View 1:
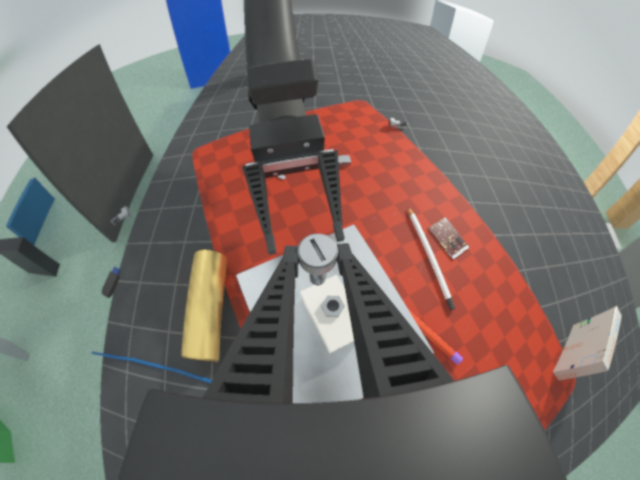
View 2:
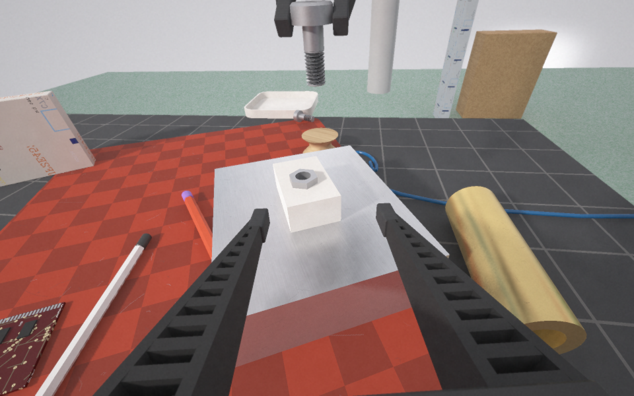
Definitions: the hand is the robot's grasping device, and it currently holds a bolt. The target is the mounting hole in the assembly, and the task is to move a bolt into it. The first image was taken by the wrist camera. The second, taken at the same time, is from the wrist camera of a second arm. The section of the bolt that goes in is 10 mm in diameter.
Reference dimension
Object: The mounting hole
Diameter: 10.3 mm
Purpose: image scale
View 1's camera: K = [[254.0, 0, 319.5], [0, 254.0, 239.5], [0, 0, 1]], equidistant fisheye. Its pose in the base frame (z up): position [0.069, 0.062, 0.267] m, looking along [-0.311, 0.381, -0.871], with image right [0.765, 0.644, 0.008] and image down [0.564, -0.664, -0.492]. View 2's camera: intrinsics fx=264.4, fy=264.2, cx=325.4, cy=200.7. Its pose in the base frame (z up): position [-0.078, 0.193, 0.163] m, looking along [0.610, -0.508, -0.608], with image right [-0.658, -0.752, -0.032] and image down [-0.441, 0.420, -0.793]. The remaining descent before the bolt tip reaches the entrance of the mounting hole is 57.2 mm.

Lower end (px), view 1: x=317, y=278
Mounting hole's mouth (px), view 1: x=333, y=305
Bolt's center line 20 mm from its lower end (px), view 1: x=317, y=263
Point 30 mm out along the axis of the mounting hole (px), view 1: x=335, y=294
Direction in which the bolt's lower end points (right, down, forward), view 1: [-0.01, 0.53, 0.85]
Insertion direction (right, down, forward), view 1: [-0.01, 0.49, 0.87]
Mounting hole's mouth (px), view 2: x=303, y=175
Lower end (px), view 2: x=316, y=83
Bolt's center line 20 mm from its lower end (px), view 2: x=313, y=39
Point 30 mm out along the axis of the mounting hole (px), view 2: x=298, y=132
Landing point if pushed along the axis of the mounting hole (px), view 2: x=320, y=177
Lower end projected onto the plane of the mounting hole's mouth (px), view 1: x=317, y=303
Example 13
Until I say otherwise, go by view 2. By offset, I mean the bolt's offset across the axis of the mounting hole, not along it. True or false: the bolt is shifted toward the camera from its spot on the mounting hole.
True
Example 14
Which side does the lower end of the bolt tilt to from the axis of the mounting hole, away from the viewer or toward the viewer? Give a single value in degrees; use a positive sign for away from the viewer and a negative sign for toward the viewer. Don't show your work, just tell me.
2
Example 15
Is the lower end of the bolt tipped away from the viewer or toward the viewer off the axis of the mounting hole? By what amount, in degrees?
2° away
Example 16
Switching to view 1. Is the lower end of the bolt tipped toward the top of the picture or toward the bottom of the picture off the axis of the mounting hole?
Down
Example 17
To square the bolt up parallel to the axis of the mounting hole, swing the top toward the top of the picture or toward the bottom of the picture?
Down
